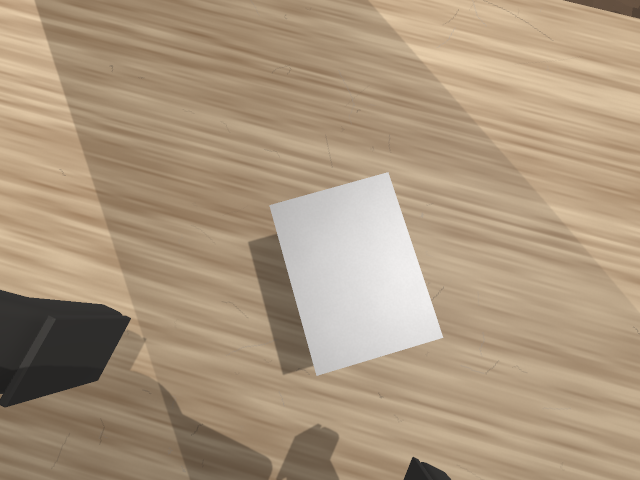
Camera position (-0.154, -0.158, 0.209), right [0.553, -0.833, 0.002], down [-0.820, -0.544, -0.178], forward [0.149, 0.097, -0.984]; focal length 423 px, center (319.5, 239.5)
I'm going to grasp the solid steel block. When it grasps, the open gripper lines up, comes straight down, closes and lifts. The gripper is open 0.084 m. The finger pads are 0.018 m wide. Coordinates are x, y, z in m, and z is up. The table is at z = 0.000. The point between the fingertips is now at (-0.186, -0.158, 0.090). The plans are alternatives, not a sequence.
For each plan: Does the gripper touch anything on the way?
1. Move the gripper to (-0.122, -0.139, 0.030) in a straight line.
Yes.
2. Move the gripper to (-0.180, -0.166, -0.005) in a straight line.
Yes.
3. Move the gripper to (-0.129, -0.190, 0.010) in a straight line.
Yes.
